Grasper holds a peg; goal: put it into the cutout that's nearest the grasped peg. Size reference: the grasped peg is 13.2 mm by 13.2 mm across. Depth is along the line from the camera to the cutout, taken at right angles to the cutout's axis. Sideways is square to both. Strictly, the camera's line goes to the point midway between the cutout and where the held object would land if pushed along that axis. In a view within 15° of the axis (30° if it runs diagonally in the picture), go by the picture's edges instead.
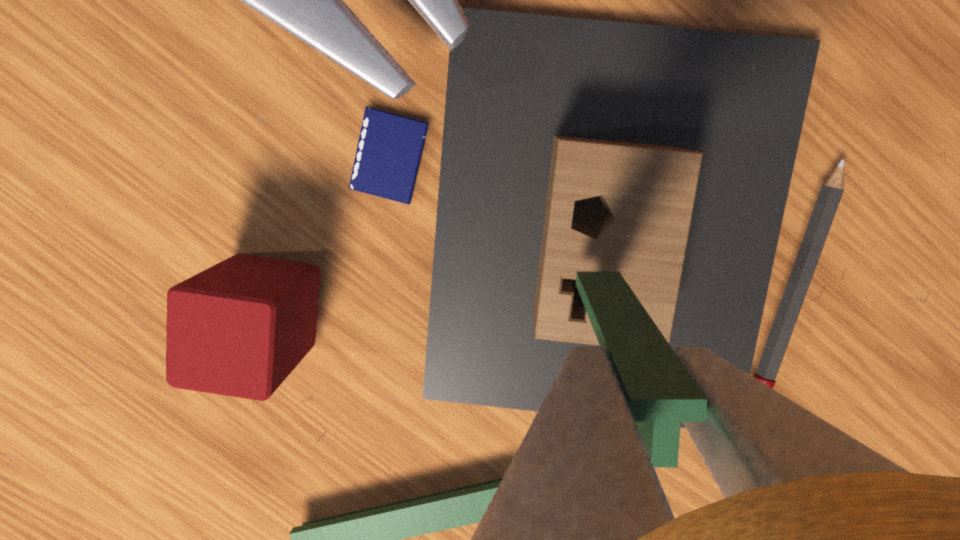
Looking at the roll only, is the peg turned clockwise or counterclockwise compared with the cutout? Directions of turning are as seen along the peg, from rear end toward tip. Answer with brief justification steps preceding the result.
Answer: Across its tip, its midline runs from (575, 291) to (618, 292)
Matched to the cutout, that would run from (576, 289) to (618, 294)
So it's rolled about 6° counterclockwise
=> Counterclockwise
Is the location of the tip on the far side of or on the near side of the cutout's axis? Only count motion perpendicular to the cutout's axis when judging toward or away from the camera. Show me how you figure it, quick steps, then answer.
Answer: Tip at (597, 292), cutout at (580, 300)
Gap along the axis ≈ 9.0 mm
Pushed straight in, it lands at (593, 284)
Its miss has a component of 10.6 px to the near side
Scale that way ≈ 2.92 px/mm
Offset = 10.6 / 2.92 = 3.6 mm
=> Near side
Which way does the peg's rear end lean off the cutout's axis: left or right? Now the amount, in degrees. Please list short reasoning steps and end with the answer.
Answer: Tip at (597, 292)
50 mm back along its center line: (625, 349)
If it were straight, that would be at (622, 349)
The difference has a component of 2.6 px right
At about 4.25 px/mm, that's 2.6 / 4.25 = 0.6 mm
Its rear end leans asin(0.6 / 50) = 1° that way, so its tip points left
=> 1° right
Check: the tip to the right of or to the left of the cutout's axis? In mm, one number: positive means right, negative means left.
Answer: 5.9
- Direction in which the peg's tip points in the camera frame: [0.04, -0.24, 0.97]
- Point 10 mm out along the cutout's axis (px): (583, 309)
